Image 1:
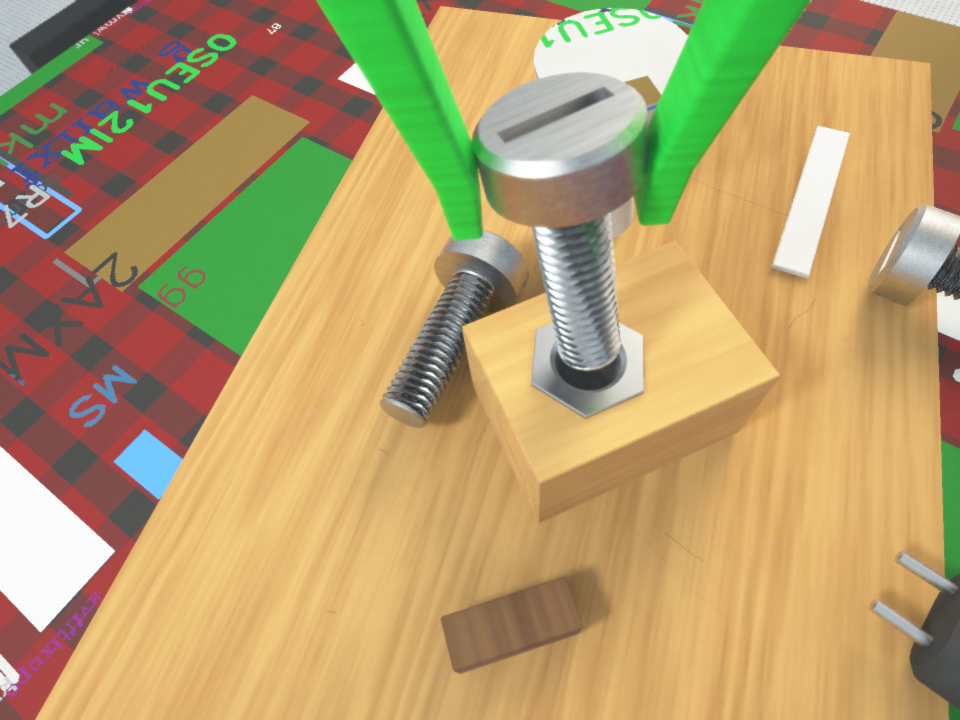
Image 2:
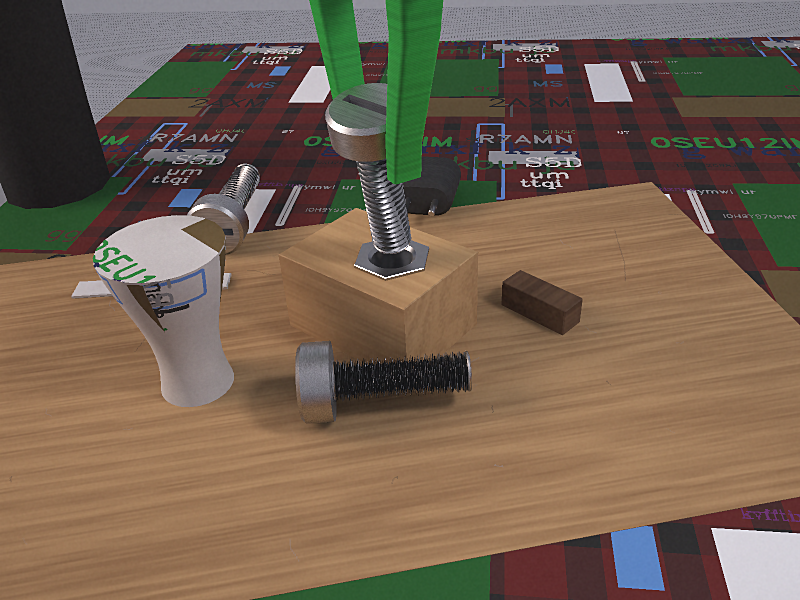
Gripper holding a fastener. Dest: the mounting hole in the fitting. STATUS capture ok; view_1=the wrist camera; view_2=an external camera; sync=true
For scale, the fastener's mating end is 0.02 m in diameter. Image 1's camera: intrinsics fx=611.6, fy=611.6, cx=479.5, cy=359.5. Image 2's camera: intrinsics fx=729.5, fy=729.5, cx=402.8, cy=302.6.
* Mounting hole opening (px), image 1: (588, 358)
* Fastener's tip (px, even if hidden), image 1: (589, 346)
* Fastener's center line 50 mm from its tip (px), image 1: (571, 222)
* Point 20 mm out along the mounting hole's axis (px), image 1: (593, 326)
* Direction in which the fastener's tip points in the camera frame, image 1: [0.23, 0.61, 0.76]
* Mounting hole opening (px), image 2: (392, 255)
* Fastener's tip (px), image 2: (392, 241)
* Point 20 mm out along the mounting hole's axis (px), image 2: (389, 221)
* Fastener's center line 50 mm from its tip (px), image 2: (378, 161)
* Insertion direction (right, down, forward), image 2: [0.04, 0.81, 0.59]
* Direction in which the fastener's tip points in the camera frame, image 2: [0.12, 0.66, 0.74]
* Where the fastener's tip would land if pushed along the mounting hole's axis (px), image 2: (393, 255)
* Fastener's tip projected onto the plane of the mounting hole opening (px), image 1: (587, 359)

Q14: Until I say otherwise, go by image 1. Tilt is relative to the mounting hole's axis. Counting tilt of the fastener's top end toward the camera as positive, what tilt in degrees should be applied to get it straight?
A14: 8°

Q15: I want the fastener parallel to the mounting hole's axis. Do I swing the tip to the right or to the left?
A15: Left

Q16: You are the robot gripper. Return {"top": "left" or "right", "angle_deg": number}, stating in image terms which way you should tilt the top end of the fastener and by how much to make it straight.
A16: {"top": "right", "angle_deg": 11}

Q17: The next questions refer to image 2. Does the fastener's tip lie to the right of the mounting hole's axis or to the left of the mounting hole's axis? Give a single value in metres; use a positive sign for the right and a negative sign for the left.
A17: 0.0006
